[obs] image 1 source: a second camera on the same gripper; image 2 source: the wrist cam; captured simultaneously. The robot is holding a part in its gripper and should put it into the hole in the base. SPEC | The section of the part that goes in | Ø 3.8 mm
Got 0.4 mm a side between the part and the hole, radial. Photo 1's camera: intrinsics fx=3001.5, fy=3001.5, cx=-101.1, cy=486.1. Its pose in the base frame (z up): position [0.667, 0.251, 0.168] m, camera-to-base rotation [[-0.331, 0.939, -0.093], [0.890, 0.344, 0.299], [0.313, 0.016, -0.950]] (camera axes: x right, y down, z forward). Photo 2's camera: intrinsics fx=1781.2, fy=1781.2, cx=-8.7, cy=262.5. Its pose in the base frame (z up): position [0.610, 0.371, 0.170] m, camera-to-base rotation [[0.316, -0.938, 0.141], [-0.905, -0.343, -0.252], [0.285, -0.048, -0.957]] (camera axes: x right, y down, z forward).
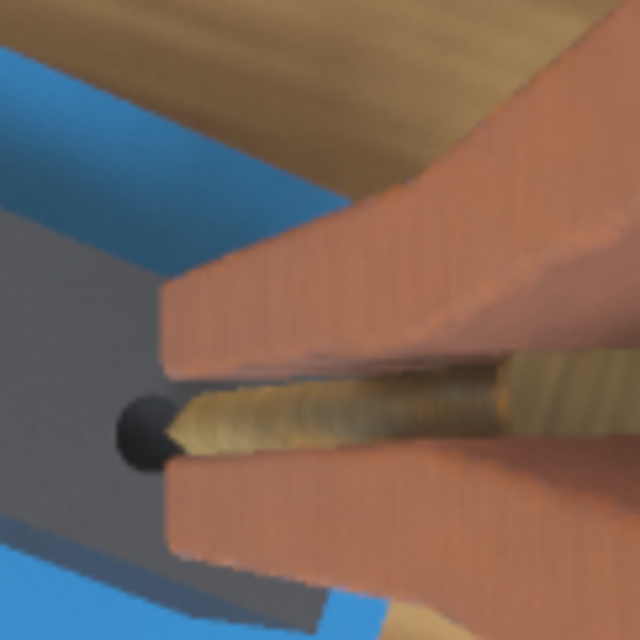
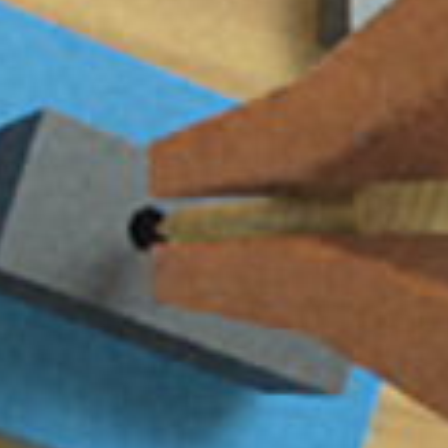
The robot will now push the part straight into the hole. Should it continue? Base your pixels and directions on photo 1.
Yes. It's lined up and straight, so push it straight in.
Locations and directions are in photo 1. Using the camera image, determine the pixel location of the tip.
(171, 430)
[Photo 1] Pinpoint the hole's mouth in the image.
(152, 434)
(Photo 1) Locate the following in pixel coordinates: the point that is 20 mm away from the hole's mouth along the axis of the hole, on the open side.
(305, 434)
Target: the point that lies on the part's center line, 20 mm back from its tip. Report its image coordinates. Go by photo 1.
(324, 417)
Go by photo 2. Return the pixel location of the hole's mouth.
(149, 229)
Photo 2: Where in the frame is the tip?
(160, 229)
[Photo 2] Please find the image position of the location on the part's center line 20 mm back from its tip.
(251, 221)
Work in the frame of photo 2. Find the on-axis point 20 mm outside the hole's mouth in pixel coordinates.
(234, 214)
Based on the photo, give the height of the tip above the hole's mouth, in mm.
3 mm
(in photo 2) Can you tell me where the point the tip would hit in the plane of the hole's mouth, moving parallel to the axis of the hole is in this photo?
(149, 231)
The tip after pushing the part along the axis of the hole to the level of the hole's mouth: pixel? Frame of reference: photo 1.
(152, 431)
